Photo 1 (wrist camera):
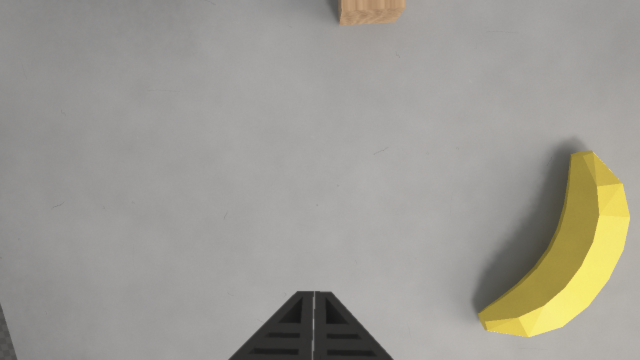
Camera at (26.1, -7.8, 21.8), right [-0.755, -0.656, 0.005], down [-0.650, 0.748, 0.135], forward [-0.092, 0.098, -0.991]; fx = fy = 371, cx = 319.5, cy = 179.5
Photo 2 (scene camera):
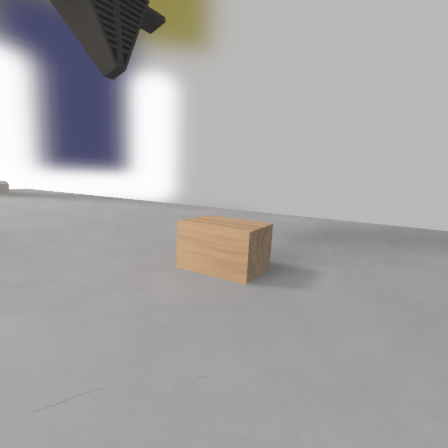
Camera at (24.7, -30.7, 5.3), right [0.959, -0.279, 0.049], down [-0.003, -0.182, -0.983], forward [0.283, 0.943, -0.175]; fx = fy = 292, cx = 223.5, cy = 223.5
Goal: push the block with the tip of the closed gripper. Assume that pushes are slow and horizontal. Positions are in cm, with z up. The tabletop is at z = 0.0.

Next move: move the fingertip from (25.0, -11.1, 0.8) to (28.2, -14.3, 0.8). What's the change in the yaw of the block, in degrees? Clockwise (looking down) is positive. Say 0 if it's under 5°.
0
